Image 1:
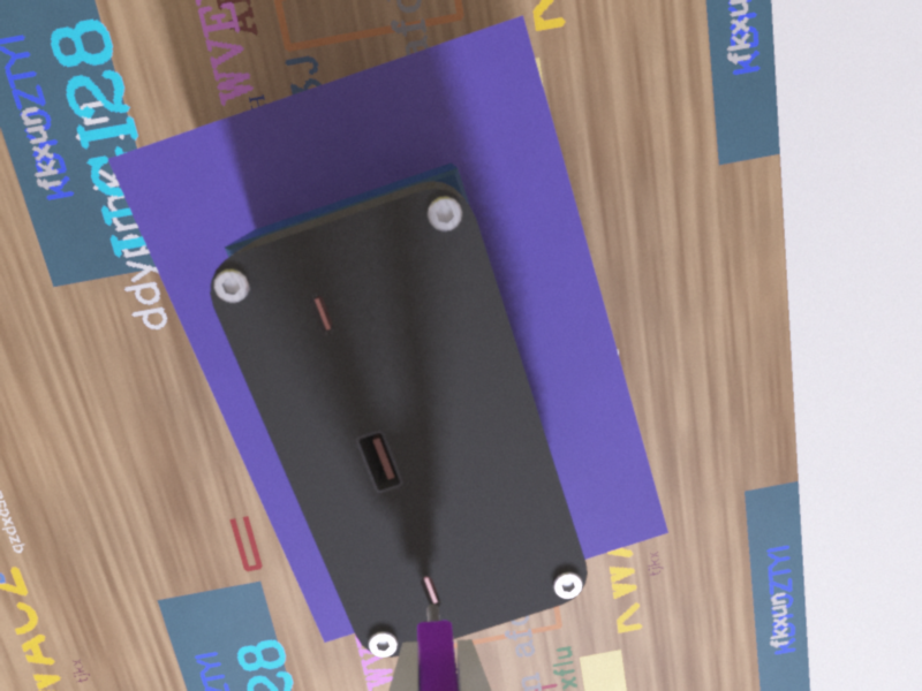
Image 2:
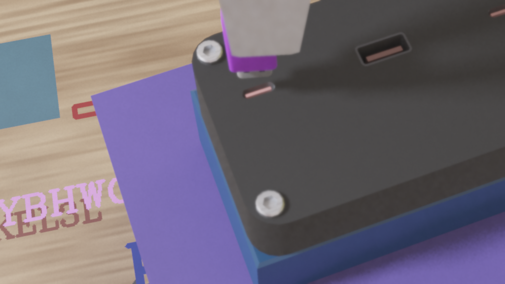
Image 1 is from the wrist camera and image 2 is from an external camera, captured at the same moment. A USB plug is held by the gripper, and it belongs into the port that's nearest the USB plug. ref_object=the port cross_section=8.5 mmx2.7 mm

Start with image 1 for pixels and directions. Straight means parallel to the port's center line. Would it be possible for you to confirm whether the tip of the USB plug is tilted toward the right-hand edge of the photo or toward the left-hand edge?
It is tilted toward the left-hand edge.
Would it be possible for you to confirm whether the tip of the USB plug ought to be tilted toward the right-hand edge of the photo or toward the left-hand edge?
It ought to be tilted toward the right-hand edge.
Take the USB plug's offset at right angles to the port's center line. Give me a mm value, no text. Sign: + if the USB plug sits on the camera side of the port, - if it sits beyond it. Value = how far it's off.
-1
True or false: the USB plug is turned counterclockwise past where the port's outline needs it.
False
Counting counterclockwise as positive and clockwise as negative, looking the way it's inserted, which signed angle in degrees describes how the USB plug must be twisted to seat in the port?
17°
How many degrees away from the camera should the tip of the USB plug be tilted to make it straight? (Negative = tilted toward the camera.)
2°
